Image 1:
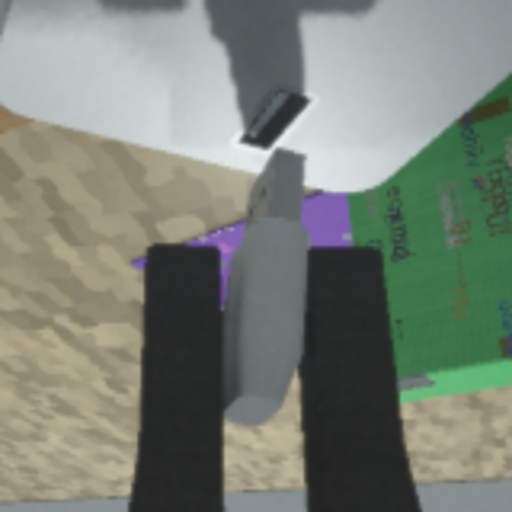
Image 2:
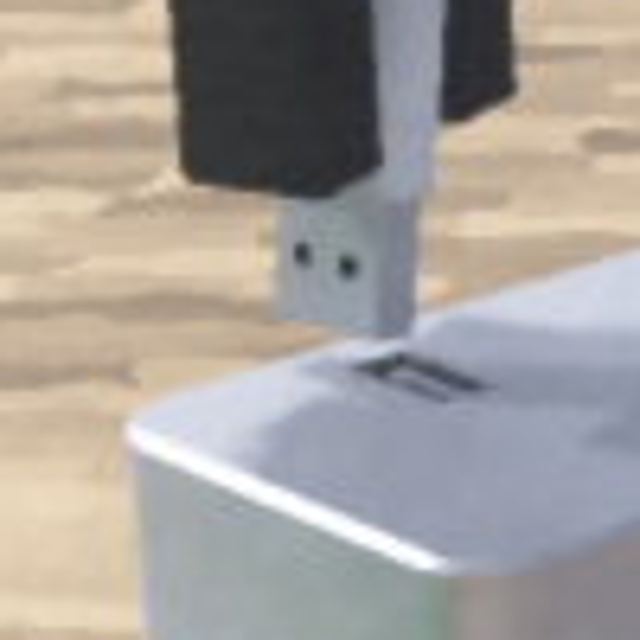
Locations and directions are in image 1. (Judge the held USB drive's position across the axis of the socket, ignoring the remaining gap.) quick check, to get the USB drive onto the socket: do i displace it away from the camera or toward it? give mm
toward the camera, 6.6 mm

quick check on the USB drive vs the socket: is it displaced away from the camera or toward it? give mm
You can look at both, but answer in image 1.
away from the camera, 6.6 mm

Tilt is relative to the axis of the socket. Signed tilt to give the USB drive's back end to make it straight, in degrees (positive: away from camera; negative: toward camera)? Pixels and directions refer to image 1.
+4.2°

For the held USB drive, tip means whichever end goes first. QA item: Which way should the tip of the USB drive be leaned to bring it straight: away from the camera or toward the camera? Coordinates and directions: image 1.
The tip should be leaned 4.2° toward the camera.

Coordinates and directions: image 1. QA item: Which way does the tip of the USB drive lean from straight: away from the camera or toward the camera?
The tip leans 4.2° away from the camera.

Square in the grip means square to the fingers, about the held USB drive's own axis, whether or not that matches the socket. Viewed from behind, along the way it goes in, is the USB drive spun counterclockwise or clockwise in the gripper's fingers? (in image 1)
clockwise

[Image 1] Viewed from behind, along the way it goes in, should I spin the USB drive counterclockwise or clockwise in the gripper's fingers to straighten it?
counterclockwise

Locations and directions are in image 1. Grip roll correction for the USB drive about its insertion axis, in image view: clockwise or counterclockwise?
counterclockwise

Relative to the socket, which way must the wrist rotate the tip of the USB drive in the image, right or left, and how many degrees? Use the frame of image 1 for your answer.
Left, 7.1 degrees

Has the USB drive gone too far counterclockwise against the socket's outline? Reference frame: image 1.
Yes

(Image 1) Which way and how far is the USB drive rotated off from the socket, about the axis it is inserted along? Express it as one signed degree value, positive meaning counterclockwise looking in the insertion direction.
+8.8°

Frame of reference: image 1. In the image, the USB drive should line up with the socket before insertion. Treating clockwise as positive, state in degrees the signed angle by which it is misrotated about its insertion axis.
-8.8°
